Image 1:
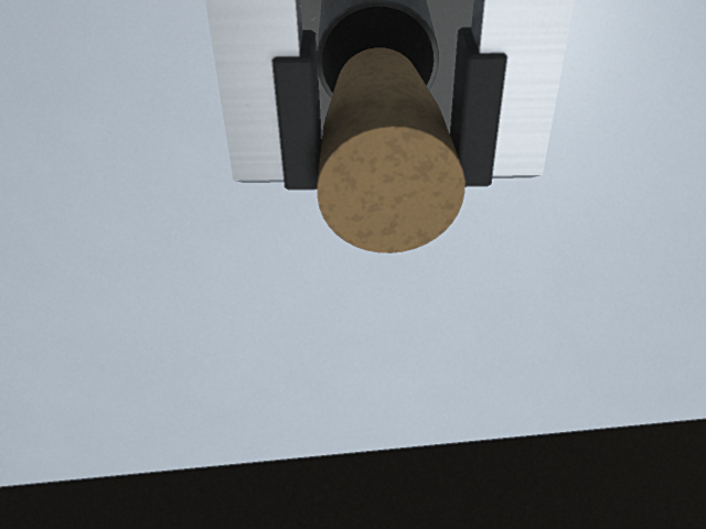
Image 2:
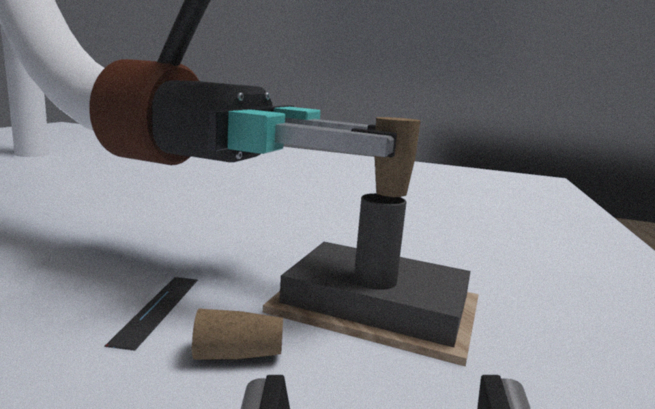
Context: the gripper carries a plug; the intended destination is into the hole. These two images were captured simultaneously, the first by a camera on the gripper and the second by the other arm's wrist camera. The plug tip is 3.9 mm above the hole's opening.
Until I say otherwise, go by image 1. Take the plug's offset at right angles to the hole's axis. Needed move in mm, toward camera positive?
4.2 mm
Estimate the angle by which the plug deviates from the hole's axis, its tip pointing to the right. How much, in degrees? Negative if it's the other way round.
-1
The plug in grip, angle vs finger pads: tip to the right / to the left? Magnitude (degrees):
1 deg left
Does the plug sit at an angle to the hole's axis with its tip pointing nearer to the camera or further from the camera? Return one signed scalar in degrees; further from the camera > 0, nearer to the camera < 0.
1
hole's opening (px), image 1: (377, 63)
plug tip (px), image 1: (378, 88)
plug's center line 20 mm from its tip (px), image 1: (383, 129)
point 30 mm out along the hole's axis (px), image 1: (382, 126)
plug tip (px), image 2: (391, 193)
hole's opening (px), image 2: (383, 198)
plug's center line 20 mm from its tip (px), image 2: (394, 160)
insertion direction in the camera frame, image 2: [-0.07, 0.96, 0.25]
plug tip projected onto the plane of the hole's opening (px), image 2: (390, 199)
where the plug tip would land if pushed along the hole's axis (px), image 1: (377, 80)
